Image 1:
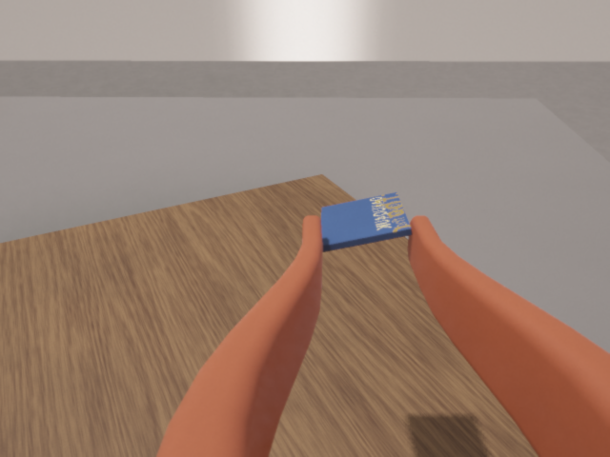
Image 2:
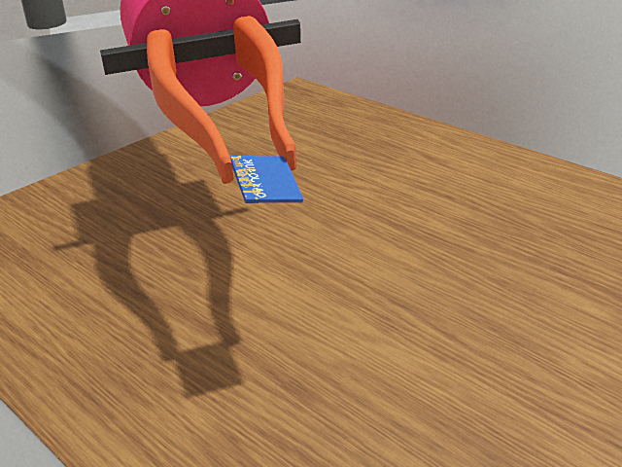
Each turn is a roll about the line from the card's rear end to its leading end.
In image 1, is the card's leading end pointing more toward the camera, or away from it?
Away
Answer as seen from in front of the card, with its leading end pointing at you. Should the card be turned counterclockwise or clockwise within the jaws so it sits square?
Counterclockwise
